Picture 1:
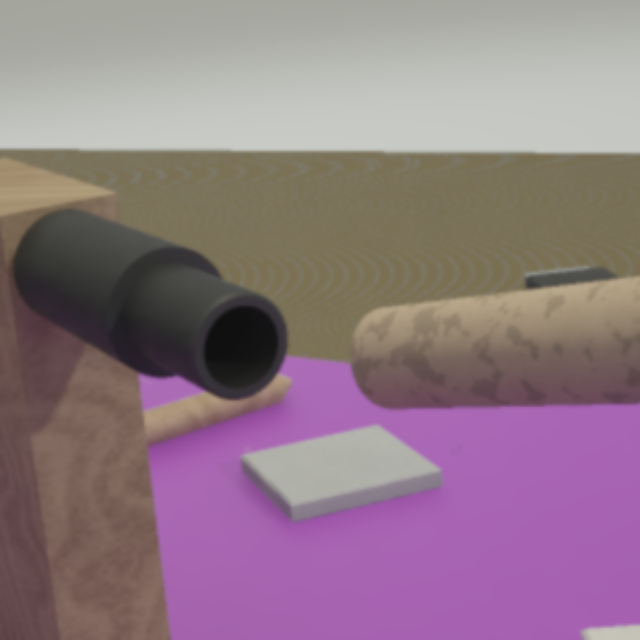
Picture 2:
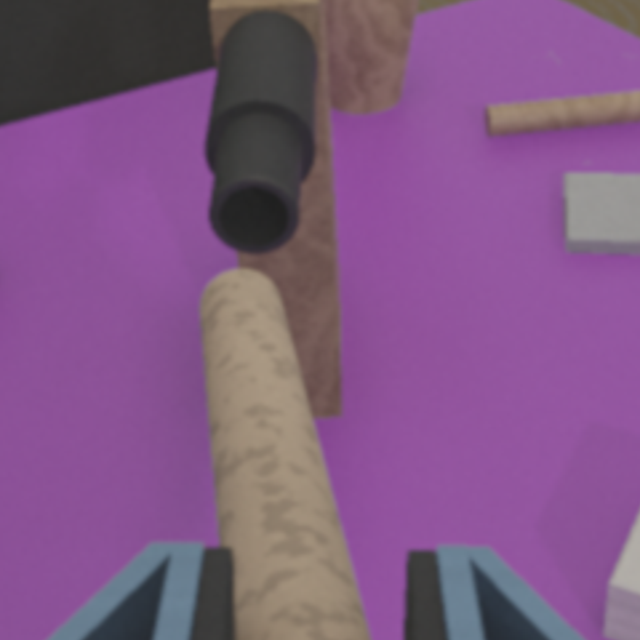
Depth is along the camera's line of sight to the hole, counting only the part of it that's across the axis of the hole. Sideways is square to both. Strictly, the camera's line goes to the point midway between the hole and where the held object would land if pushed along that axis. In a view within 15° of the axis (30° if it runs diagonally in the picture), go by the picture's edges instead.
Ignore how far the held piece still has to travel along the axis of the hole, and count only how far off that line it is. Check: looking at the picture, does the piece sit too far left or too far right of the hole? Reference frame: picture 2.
Too far left
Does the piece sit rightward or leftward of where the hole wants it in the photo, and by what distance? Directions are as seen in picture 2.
Leftward, 1 mm
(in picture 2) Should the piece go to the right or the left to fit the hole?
It should go to the right.
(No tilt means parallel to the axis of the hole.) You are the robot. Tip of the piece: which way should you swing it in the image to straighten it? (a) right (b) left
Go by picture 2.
a
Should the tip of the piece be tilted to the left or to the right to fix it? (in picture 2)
The tip should be tilted to the right.
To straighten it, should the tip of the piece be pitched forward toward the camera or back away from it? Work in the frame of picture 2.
The tip should be pitched forward toward the camera.
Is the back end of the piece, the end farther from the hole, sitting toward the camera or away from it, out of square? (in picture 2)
Toward the camera
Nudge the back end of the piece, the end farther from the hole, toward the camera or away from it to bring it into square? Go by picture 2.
Away from it
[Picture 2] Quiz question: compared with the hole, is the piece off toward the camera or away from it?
Toward it
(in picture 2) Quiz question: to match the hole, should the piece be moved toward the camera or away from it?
Away from it
